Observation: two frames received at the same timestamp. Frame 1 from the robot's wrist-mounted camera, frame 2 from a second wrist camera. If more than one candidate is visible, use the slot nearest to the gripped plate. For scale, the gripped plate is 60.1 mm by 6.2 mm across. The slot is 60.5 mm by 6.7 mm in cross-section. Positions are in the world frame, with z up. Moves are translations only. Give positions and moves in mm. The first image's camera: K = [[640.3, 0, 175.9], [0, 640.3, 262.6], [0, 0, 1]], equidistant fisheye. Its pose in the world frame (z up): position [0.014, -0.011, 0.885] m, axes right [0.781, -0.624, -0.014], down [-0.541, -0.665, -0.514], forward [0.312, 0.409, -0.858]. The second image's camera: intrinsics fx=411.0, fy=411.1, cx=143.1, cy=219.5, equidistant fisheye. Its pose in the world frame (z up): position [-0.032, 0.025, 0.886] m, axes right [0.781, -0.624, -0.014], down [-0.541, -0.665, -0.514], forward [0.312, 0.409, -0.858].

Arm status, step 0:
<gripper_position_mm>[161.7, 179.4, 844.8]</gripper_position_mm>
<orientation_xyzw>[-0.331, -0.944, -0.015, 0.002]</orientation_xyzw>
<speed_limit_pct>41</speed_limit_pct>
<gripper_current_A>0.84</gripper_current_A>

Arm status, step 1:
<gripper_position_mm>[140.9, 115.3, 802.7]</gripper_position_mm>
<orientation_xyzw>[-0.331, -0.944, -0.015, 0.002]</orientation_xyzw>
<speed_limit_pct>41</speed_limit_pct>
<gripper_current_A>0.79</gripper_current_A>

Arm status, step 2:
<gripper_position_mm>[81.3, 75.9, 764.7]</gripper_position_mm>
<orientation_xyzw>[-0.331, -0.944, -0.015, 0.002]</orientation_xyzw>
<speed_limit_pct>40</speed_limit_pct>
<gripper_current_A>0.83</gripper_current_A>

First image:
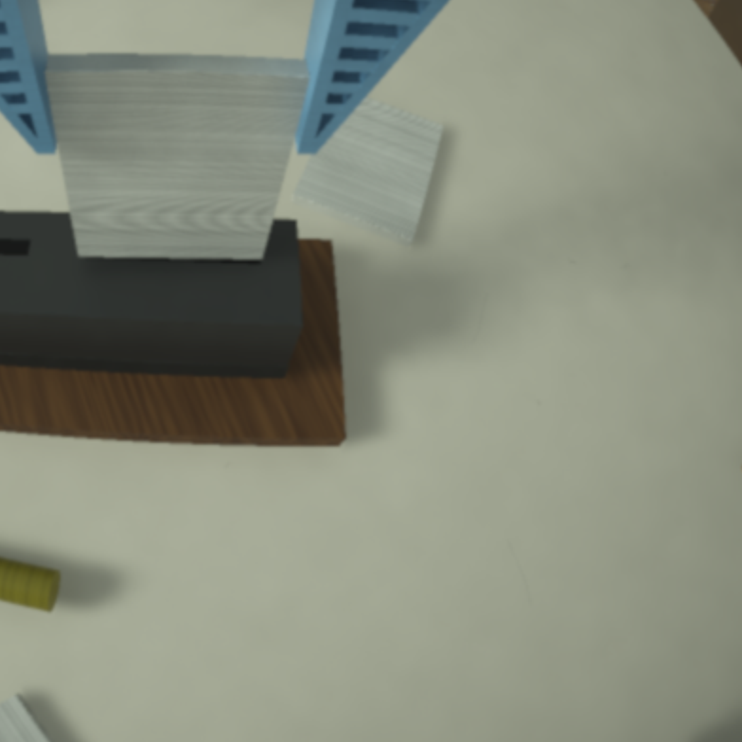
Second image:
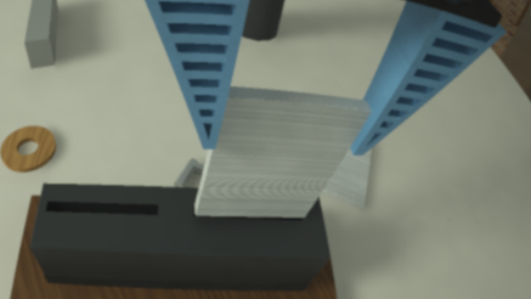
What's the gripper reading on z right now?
764.7
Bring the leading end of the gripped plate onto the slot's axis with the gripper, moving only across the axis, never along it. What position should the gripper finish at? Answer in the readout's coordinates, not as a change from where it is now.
[82.4, 77.2, 764.7]
